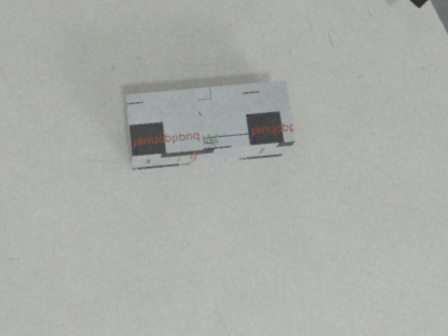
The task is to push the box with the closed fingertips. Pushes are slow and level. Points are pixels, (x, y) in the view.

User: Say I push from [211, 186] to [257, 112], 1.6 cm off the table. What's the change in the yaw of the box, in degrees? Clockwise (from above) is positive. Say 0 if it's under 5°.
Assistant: -33
